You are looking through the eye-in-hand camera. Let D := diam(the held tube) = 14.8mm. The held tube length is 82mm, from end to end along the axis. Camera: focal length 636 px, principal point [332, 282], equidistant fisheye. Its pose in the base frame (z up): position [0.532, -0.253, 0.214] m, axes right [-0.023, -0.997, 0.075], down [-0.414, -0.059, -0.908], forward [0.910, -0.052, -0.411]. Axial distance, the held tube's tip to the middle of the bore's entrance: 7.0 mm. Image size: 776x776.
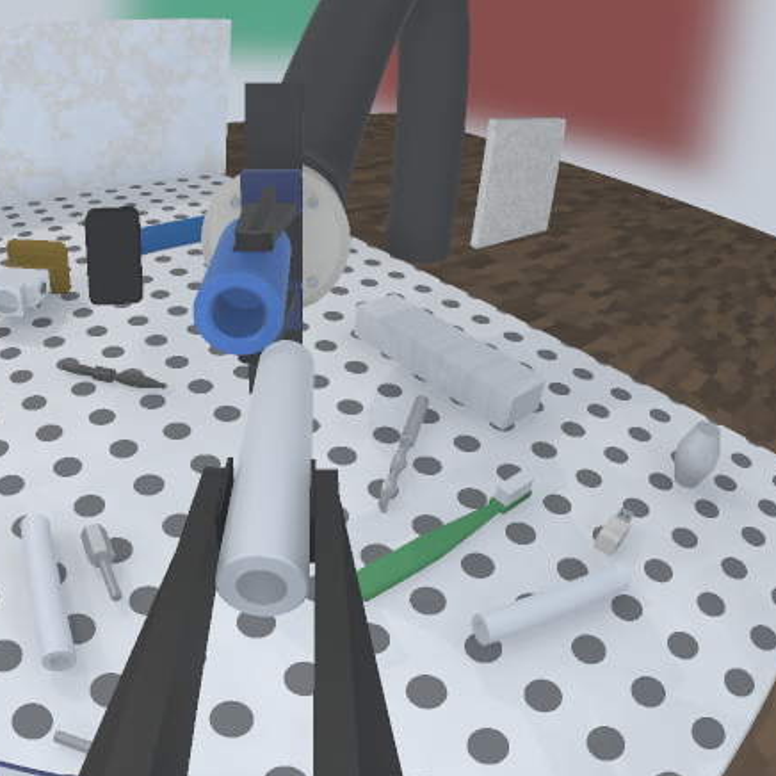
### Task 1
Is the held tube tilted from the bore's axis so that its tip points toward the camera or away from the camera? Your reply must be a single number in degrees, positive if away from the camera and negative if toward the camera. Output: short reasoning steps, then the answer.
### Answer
Tip at [286, 365]
50 mm back along its center line: [273, 474]
If it were straight, that would be at [277, 493]
The difference has a component of 18.0 px toward the camera
At about 3.67 px/mm, that's 18.0 / 3.67 = 4.9 mm
Its back end leans asin(4.9 / 50) = 6° that way, so its tip points away from the camera
Final answer: 6
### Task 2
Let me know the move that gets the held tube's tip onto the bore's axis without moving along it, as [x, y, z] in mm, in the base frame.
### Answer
[0.1, 13.8, 10.4]
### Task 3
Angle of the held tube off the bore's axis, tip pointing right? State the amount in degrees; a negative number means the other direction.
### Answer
1
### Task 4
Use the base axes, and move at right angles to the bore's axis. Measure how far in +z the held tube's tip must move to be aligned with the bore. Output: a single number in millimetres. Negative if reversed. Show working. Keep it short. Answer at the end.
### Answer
Move right ≈ -14.9 mm, along [0.00, -0.99, -0.11]
Move away from the camera ≈ -8.8 mm, along [-0.01, 0.11, -0.99]
z: -14.9 × -0.11 + -8.8 × -0.99 = 10.4 mm
Final answer: 10.4
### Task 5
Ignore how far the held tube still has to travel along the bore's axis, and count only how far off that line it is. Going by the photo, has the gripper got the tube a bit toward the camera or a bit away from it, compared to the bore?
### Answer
A bit away from the camera, 8.8 mm.
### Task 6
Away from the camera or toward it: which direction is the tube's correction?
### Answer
Toward the camera.
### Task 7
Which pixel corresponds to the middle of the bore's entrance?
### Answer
[238, 316]
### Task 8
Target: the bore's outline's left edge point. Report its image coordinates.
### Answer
[210, 311]
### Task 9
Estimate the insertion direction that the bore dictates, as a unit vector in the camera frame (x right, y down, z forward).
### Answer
[-0.02, -0.41, 0.91]
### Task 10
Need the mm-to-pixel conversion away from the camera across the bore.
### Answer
3.3
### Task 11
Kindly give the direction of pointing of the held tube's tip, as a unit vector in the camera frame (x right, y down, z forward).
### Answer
[-0.02, -0.31, 0.95]
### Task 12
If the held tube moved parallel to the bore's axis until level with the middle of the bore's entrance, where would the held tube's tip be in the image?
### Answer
[287, 352]
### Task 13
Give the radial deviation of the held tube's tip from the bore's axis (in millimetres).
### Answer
17.3
